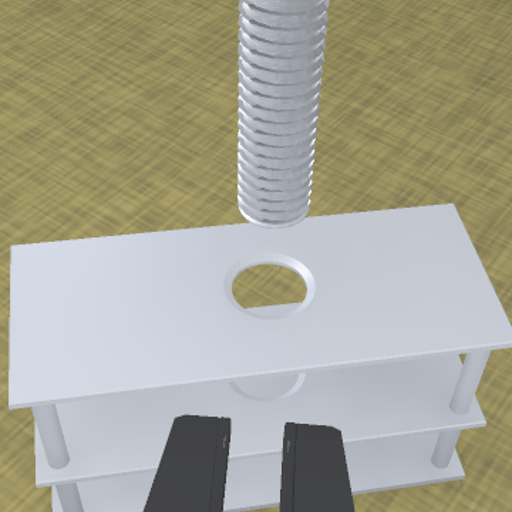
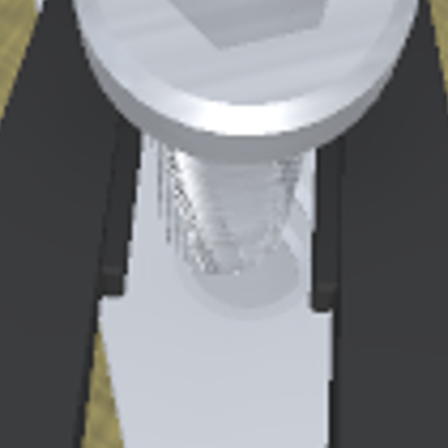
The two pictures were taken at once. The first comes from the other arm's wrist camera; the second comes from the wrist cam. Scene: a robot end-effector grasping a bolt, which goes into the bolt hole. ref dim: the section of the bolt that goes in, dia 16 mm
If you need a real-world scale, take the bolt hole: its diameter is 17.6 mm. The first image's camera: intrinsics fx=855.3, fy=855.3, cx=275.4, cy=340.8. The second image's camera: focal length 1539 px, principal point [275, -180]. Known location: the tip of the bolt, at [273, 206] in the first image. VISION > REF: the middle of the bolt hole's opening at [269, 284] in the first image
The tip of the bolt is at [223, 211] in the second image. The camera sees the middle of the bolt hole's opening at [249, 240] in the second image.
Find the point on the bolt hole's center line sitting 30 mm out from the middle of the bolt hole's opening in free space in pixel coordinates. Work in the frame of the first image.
[274, 183]
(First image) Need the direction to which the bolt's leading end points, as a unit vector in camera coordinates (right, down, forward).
[-0.04, 0.64, 0.77]
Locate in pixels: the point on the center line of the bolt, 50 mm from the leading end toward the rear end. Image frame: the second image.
[233, 110]
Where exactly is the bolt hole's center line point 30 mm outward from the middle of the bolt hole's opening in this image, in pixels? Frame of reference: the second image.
[257, 195]
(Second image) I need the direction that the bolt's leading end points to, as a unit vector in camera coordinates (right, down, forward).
[-0.05, 0.43, 0.90]
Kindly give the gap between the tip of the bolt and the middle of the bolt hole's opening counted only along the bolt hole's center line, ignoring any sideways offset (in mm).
21 mm
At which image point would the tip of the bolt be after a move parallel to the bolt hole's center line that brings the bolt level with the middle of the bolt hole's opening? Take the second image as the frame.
[220, 241]
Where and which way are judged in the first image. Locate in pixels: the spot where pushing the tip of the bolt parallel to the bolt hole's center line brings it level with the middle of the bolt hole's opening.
[270, 273]
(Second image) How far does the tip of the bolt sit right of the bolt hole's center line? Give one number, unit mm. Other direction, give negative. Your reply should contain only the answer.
-4
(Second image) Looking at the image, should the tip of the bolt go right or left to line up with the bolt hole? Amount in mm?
Right, 4 mm
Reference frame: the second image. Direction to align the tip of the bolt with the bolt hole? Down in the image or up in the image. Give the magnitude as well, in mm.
0 mm
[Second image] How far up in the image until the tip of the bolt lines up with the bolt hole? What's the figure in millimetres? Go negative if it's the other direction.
0
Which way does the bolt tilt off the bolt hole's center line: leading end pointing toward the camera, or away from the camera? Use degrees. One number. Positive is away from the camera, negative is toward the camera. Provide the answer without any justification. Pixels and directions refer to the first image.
0
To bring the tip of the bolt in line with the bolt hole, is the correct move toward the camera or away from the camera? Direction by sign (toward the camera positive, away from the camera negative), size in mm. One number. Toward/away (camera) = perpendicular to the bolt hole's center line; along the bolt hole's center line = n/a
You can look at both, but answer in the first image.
4
